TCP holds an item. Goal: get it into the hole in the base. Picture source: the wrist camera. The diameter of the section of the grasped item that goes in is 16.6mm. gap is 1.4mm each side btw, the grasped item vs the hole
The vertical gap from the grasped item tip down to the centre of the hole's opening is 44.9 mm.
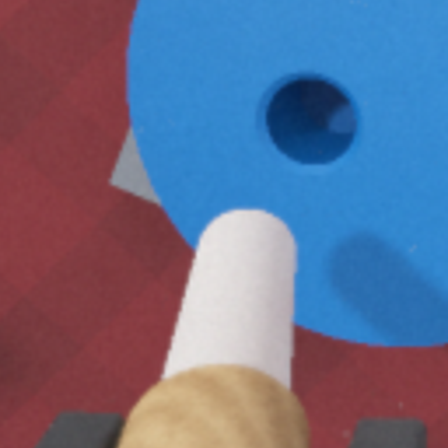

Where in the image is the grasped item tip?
(247, 253)
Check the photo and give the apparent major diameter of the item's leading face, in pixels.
98
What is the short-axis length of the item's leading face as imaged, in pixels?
87
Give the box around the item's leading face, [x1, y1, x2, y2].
[198, 209, 295, 296]
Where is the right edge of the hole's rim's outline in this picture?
(354, 124)
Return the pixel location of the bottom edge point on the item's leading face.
(251, 296)
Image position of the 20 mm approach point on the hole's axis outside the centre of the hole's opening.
(281, 150)
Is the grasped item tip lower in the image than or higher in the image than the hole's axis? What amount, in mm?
12.0 mm lower
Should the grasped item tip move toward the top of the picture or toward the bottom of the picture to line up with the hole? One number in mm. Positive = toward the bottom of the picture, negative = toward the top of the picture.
-12.0
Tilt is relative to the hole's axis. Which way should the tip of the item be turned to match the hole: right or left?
Right
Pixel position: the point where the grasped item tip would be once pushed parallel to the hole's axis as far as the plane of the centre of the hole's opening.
(313, 177)
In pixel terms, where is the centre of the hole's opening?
(309, 124)
